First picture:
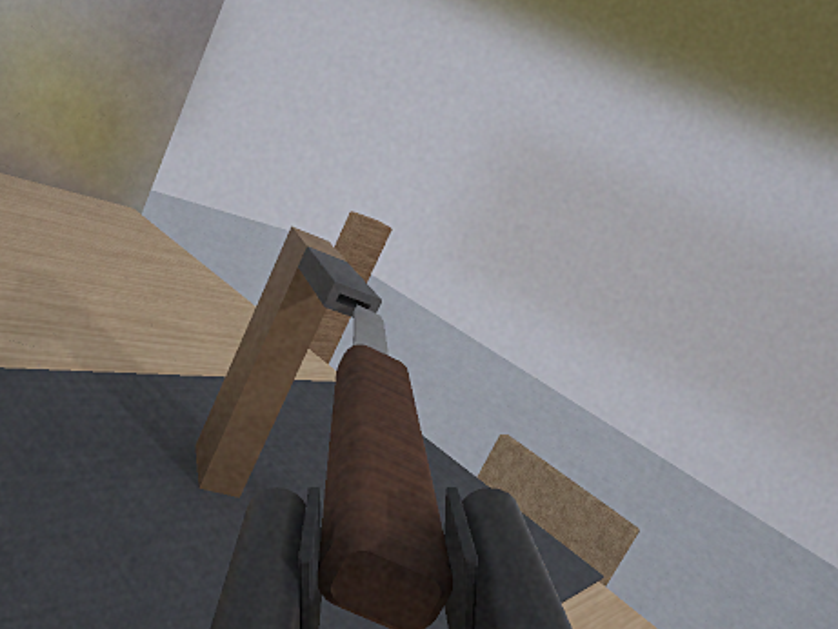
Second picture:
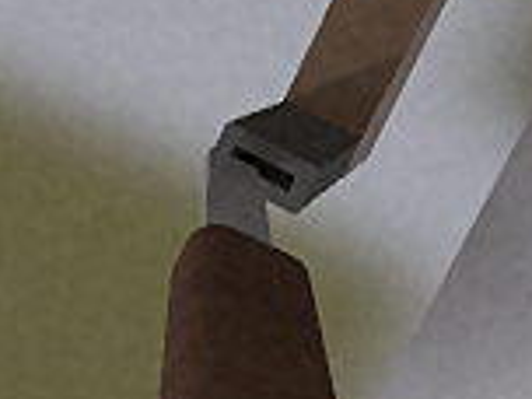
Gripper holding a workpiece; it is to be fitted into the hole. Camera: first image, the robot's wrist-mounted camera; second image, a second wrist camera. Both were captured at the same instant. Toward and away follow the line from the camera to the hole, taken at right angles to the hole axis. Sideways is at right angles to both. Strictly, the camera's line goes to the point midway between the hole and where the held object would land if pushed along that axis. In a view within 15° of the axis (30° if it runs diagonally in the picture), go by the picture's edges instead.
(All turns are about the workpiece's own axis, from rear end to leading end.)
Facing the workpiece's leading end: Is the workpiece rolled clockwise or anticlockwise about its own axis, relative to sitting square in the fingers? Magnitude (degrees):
anticlockwise, 26 degrees

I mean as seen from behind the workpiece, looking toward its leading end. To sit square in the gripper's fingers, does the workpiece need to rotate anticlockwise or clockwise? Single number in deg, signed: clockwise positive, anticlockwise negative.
-26

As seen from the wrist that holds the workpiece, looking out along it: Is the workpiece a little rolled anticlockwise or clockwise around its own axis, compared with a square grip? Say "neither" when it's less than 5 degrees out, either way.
clockwise
